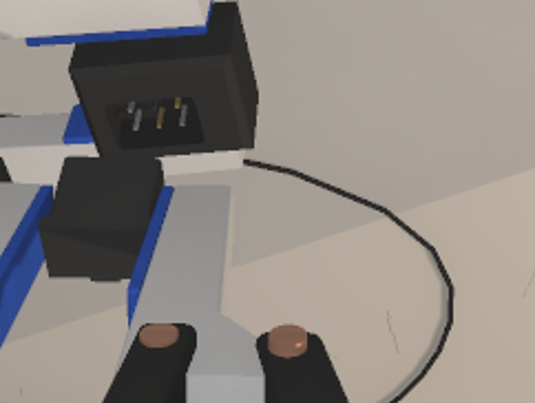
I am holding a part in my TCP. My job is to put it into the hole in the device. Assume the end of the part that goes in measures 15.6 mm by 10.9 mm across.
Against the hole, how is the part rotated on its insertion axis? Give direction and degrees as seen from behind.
Clockwise 8°
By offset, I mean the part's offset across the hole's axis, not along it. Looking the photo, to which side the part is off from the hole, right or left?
Left
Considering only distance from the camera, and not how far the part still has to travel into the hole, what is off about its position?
It is too close to the camera
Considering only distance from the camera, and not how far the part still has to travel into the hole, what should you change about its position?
Move it farther from the camera
